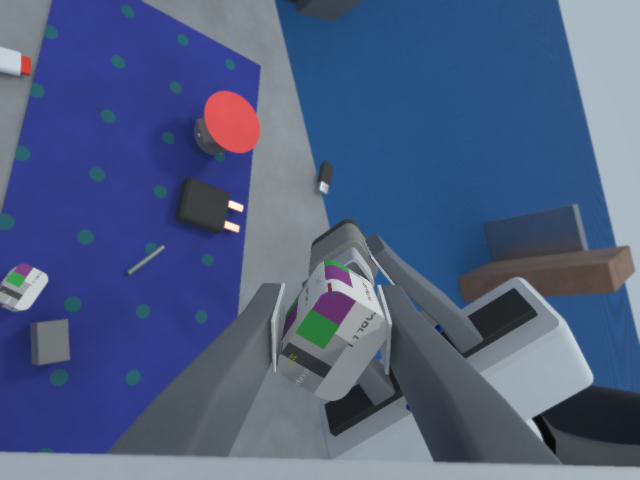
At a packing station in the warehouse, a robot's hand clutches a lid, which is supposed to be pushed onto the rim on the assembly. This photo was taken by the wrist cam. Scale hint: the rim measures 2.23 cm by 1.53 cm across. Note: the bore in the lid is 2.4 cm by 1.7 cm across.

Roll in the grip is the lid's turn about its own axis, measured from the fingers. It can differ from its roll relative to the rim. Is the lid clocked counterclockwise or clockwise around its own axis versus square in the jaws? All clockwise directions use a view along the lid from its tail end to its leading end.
clockwise
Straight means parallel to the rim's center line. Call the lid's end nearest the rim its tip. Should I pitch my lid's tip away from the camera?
No.
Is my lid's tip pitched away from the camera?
Yes.
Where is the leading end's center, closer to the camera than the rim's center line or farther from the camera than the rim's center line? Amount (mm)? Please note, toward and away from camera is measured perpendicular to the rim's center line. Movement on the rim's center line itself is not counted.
8 mm closer
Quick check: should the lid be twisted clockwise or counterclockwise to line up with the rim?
clockwise
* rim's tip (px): (344, 285)
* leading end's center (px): (329, 305)
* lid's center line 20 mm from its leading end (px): (331, 331)
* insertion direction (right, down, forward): [0.02, -0.26, 0.97]
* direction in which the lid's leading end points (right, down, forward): [-0.01, -0.22, 0.98]
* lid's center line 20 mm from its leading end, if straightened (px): (329, 333)
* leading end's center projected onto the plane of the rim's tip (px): (328, 267)
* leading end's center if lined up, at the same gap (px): (348, 327)
